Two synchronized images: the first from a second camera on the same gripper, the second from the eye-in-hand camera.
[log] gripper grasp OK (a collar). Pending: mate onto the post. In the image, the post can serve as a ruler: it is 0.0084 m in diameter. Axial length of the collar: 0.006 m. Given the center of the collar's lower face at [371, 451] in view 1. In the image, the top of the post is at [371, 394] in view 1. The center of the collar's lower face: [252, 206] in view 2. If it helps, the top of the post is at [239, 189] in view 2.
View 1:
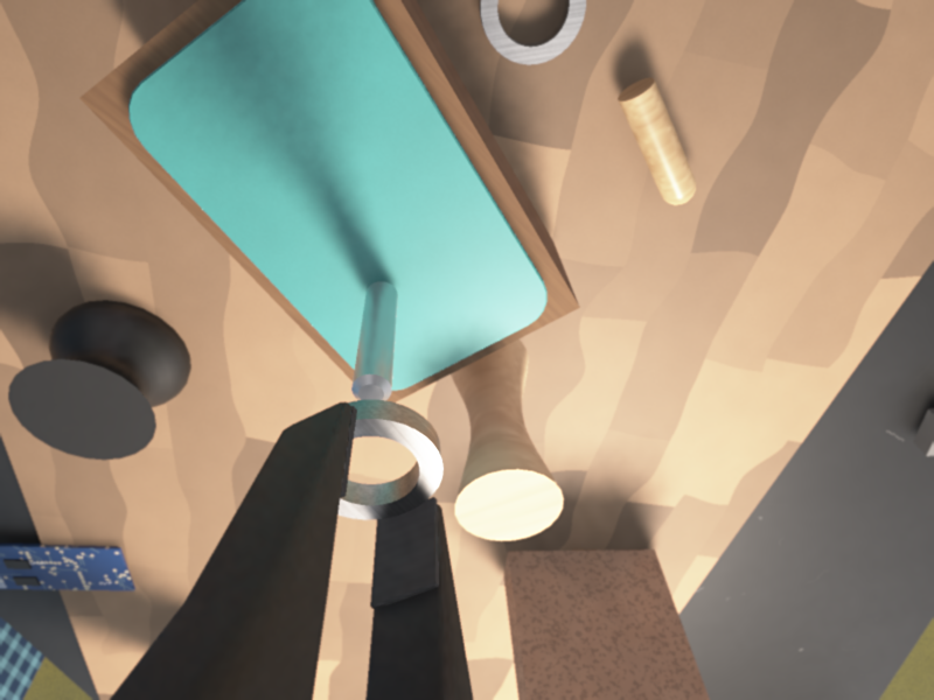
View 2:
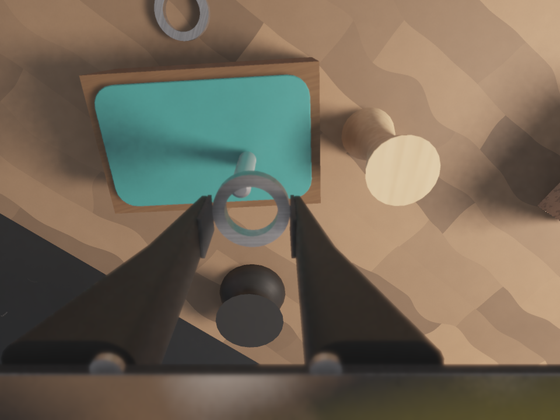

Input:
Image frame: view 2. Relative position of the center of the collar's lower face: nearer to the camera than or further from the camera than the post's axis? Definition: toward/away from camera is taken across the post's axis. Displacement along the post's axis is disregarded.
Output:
further

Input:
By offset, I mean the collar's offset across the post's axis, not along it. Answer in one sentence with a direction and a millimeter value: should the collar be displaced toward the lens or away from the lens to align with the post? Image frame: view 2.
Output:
It should be displaced 1.3 mm toward the lens.

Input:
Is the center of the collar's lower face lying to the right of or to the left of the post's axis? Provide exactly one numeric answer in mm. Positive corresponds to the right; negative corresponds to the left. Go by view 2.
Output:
5.9

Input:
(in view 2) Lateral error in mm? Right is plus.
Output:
5.9 mm

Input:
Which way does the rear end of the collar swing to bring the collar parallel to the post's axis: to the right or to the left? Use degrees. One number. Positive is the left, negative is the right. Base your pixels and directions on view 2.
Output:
-1

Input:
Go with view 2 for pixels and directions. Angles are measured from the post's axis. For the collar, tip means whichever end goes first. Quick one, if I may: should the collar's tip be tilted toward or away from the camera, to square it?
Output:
Toward

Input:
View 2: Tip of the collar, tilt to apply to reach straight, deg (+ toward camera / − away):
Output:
2°

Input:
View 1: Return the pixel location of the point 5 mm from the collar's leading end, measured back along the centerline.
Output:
[370, 469]

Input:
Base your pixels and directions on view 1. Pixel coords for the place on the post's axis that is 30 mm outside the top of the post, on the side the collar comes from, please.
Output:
[358, 511]

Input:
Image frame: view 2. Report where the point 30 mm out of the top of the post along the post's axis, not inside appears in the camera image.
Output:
[230, 223]

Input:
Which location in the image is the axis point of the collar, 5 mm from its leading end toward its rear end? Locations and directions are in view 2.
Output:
[251, 211]

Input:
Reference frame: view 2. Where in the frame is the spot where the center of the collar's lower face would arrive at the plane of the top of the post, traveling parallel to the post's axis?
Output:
[254, 195]

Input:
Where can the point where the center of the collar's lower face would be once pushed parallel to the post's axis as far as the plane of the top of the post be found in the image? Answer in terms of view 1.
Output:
[375, 415]
